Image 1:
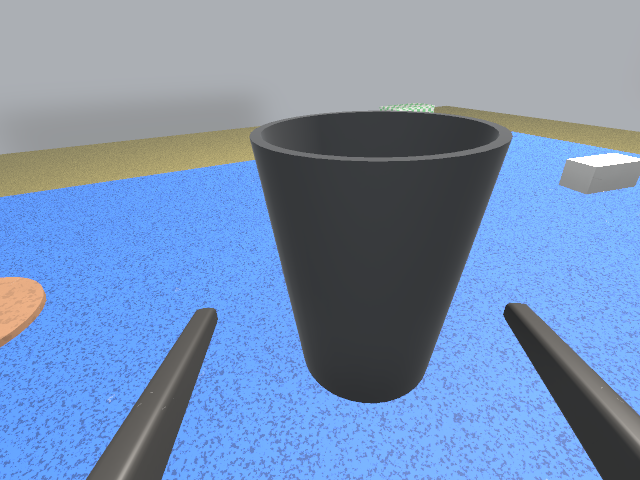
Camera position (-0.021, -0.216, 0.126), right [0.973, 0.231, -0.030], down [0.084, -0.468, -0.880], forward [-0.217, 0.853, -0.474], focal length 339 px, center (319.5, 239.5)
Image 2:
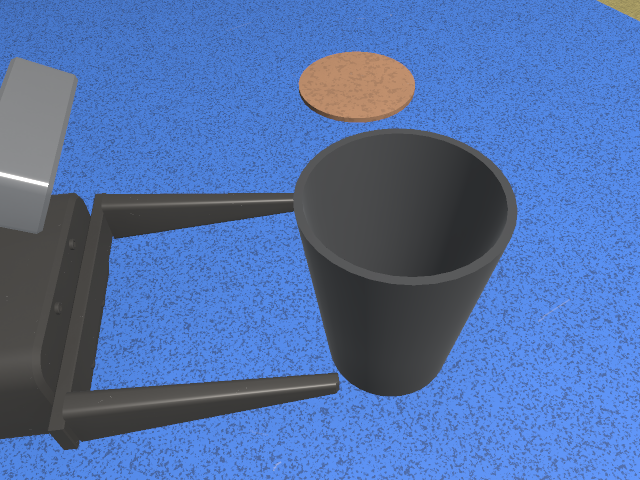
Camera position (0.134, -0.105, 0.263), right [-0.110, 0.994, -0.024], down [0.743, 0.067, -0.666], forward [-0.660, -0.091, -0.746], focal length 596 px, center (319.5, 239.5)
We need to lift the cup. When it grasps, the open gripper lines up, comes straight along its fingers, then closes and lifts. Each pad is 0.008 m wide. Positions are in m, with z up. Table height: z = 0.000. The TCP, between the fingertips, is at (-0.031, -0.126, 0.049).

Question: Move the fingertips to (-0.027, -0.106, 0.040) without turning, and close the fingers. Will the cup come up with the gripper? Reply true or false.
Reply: true

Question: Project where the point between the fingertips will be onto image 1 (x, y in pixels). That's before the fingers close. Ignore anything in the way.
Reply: (375, 298)

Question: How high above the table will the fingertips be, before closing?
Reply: 0.040 m
